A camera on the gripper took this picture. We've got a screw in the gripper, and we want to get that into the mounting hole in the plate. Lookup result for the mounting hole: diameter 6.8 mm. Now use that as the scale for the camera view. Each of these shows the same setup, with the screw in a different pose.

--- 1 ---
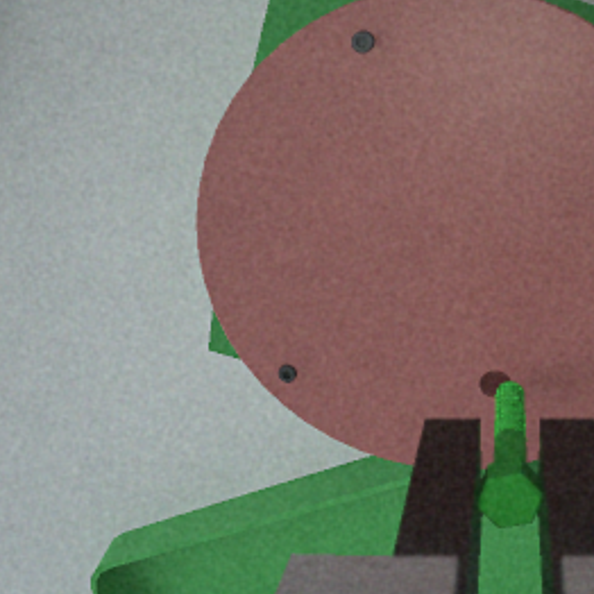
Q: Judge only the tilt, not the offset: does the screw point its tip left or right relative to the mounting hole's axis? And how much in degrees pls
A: 1° left
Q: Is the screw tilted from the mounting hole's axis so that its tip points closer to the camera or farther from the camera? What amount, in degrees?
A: 8° farther
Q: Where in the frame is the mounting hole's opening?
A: (495, 384)
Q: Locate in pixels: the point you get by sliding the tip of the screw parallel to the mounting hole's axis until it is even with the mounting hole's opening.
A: (510, 385)

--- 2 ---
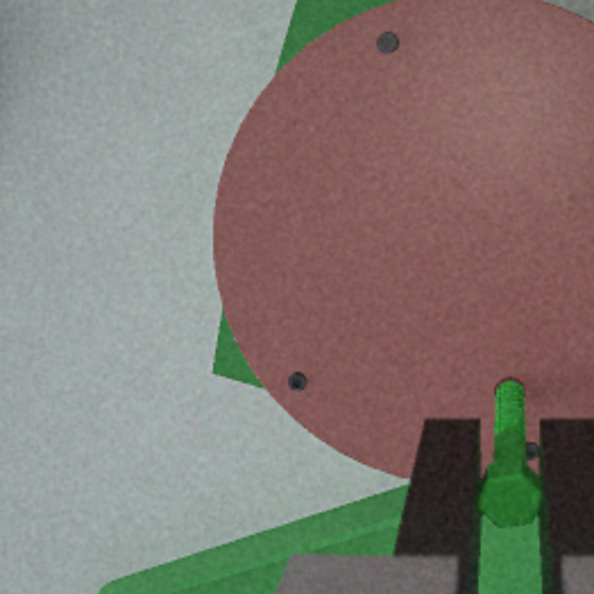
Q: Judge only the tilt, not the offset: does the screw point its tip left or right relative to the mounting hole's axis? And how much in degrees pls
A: 0°
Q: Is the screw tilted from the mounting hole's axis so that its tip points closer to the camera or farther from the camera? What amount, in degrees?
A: 0°
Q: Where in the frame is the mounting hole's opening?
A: (510, 391)
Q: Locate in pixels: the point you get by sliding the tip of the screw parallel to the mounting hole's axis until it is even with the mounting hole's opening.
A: (510, 391)

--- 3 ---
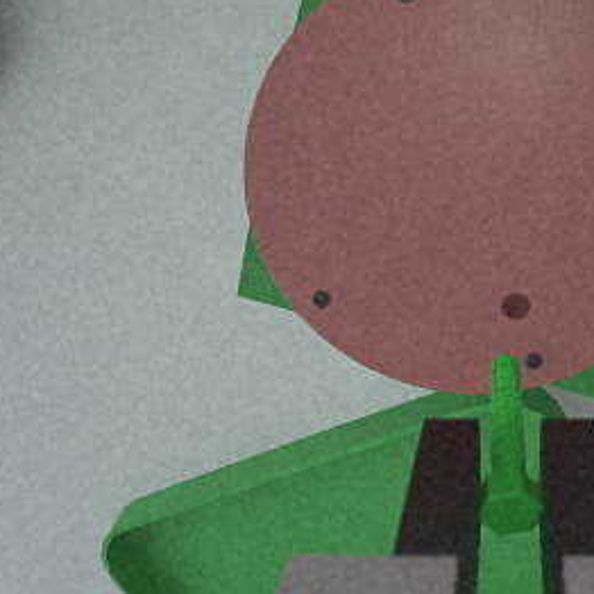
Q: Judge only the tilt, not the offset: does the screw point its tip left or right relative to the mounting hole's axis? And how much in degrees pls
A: 1° left
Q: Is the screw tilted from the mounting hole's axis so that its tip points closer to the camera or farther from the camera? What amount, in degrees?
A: 7° closer
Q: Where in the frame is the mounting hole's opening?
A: (515, 306)
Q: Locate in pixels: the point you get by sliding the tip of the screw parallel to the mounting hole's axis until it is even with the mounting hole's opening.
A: (505, 319)

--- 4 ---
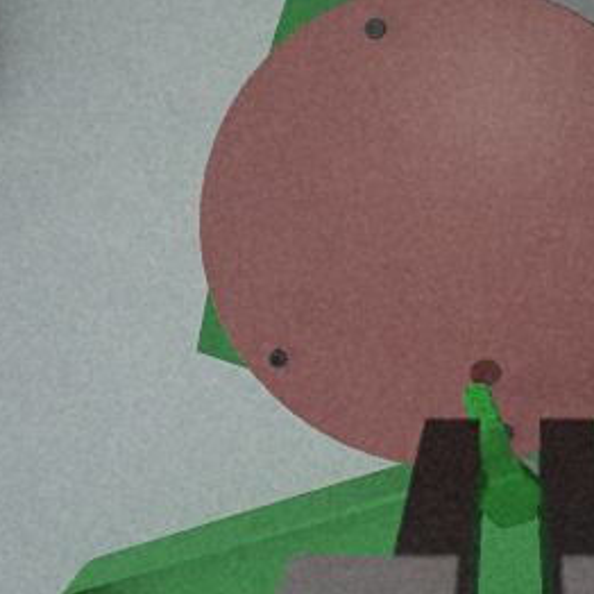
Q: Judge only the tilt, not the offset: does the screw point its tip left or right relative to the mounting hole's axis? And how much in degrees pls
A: 10° left
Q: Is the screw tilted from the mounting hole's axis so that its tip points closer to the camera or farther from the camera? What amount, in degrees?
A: 1° farther
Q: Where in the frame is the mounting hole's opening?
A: (486, 374)
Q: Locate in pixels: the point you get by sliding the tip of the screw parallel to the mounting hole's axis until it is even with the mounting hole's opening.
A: (478, 385)

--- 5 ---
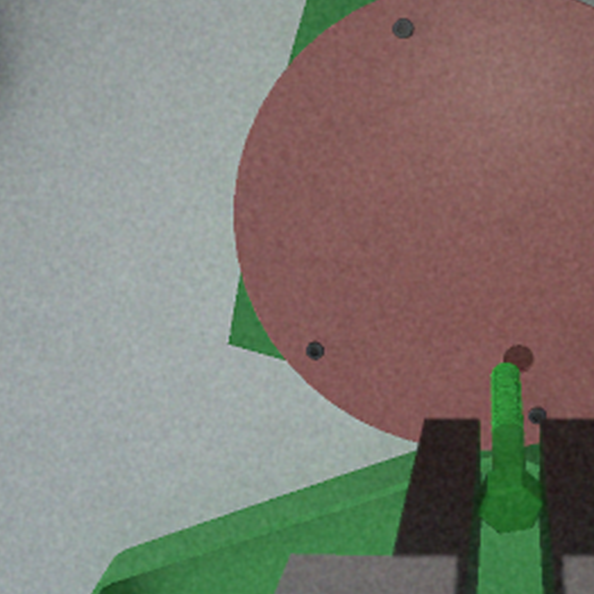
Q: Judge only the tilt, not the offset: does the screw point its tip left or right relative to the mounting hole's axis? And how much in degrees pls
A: 1° left
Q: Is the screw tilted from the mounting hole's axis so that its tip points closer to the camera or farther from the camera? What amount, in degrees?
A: 6° closer
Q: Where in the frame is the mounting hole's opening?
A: (518, 359)
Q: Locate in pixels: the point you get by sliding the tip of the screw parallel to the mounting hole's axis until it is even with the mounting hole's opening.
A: (505, 352)

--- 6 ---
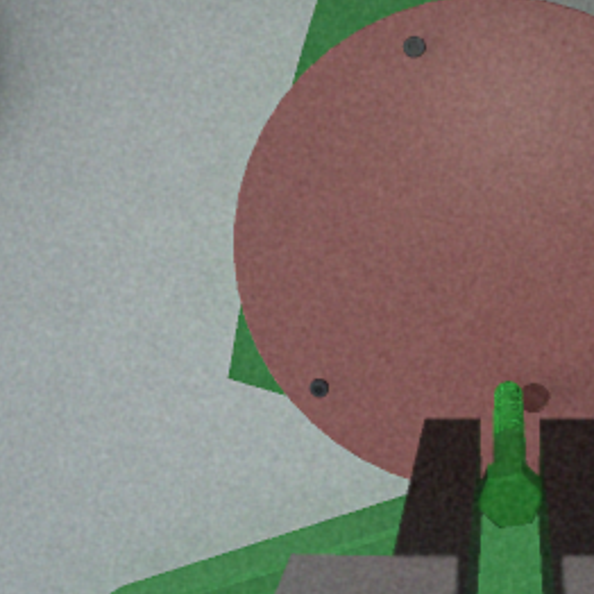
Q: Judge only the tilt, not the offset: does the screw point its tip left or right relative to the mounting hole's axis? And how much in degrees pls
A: 0°
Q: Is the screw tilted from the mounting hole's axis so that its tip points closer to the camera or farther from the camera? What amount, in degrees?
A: 0°
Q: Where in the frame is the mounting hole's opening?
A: (534, 398)
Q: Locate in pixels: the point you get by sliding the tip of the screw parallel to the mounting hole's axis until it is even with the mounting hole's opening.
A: (508, 393)

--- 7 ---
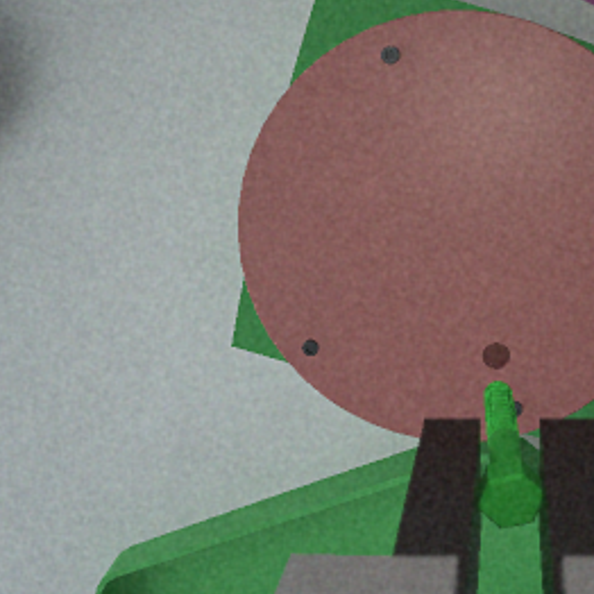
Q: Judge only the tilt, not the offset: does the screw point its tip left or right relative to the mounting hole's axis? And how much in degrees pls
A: 4° left
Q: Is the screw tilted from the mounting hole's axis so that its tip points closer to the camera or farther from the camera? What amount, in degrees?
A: 0°
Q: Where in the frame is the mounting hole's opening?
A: (496, 356)
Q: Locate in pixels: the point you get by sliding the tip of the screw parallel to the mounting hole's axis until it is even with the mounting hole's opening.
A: (499, 352)

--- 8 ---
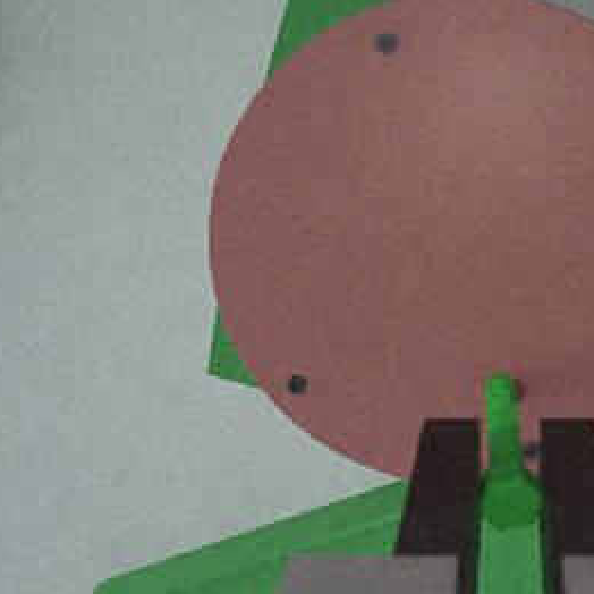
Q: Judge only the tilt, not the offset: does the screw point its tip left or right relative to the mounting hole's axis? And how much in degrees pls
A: 1° left
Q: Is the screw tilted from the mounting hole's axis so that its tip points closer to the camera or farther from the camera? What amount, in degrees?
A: 2° closer
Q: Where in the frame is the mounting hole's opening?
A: (510, 392)
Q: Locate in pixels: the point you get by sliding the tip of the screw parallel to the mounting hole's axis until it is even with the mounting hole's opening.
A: (499, 383)
